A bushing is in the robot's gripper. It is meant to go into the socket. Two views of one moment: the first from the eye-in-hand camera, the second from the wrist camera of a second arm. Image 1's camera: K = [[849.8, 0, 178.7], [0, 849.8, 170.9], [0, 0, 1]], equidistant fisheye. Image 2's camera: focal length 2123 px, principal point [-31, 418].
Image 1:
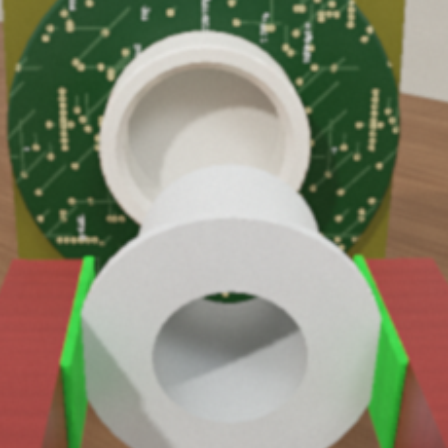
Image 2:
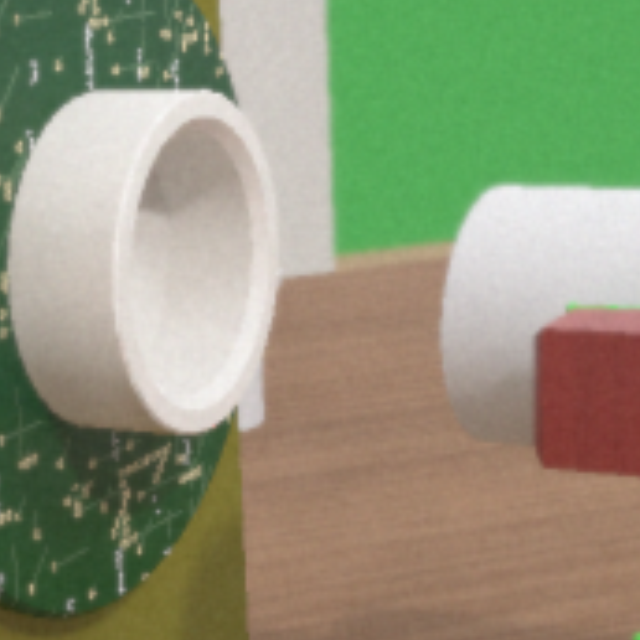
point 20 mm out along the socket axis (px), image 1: [208, 187]
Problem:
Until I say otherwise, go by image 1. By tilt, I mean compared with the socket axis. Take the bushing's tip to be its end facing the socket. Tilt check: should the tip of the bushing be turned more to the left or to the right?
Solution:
left
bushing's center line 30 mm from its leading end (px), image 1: [230, 354]
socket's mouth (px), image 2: [203, 264]
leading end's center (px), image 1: [228, 250]
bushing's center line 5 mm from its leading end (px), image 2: [540, 317]
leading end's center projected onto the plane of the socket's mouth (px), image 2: [216, 300]
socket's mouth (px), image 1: [205, 149]
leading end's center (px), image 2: [496, 314]
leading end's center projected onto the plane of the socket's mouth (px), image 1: [219, 173]
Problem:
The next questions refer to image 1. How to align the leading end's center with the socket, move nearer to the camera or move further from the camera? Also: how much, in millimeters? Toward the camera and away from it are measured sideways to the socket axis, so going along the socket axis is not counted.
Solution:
nearer, 5 mm
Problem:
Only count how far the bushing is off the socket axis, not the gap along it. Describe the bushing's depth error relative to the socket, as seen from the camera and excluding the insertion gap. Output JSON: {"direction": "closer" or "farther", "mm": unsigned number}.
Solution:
{"direction": "farther", "mm": 5}
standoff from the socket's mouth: 34 mm
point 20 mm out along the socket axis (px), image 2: [363, 270]
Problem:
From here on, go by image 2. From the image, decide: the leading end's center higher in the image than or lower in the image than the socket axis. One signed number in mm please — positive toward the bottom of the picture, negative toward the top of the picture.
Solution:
4
